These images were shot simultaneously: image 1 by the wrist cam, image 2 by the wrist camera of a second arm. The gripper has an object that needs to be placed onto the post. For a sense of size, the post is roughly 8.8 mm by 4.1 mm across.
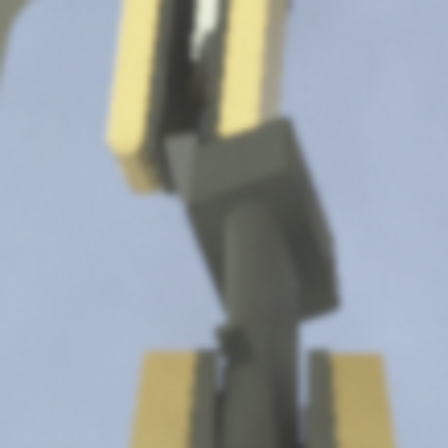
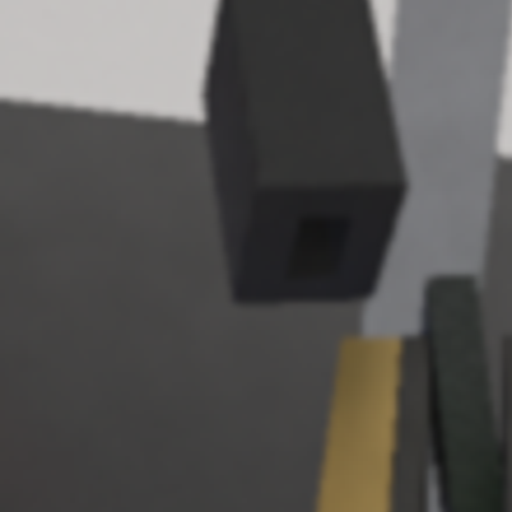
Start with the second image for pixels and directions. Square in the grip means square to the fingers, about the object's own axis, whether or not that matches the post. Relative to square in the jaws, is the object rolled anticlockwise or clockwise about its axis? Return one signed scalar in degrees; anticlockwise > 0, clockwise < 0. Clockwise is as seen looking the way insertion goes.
20
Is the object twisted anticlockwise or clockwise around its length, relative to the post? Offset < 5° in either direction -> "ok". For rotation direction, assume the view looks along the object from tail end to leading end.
Anticlockwise
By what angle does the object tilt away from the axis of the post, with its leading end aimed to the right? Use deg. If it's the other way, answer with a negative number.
4
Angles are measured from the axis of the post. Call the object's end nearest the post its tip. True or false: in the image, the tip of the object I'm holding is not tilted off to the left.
True
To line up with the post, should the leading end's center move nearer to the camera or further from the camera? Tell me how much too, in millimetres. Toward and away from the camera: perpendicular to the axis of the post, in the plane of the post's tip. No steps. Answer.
1.6 mm nearer
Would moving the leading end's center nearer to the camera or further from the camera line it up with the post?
Nearer
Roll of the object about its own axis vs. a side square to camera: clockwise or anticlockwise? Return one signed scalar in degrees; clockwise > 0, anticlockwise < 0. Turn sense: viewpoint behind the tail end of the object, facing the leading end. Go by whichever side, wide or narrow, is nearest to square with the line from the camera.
-15
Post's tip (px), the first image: (187, 169)
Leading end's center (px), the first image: (263, 196)
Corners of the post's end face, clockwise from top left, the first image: (163, 139), (195, 133), (210, 199), (179, 204)
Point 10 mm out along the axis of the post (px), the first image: (178, 196)
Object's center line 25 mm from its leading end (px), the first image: (263, 265)
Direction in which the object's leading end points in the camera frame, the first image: [-0.01, -0.42, 0.91]
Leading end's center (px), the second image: (318, 247)
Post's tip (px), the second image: (447, 305)
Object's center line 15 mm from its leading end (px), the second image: (293, 107)
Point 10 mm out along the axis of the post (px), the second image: (435, 206)
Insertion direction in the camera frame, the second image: [0.10, 0.86, -0.50]
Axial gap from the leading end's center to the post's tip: 8.1 mm
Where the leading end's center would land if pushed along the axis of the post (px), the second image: (325, 328)
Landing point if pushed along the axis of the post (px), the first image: (268, 174)
